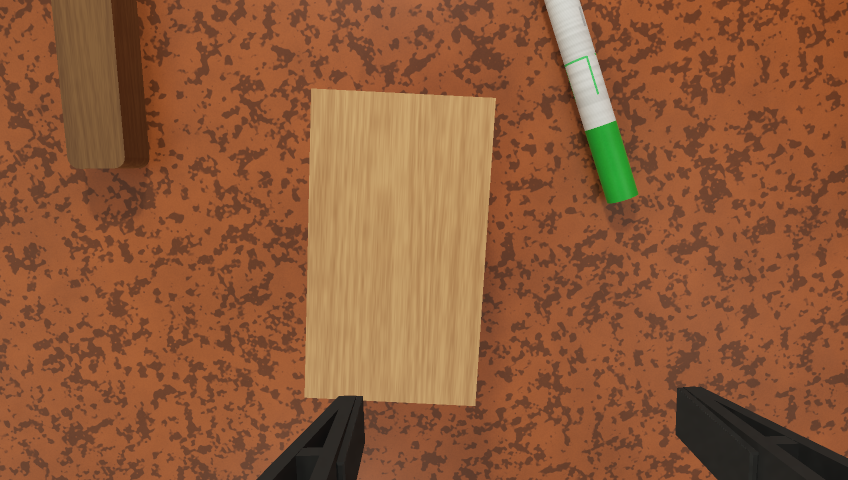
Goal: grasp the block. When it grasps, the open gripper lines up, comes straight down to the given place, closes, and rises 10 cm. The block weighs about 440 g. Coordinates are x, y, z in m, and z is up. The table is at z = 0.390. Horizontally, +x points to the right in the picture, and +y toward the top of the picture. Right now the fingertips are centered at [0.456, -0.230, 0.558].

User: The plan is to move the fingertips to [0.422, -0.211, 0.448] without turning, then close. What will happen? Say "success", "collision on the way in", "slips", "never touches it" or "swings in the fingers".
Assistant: success

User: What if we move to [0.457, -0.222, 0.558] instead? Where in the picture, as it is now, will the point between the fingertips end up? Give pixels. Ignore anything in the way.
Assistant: [522, 385]

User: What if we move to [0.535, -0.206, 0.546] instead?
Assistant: [815, 307]

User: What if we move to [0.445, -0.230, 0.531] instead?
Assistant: [463, 372]

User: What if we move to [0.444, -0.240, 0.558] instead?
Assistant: [467, 454]
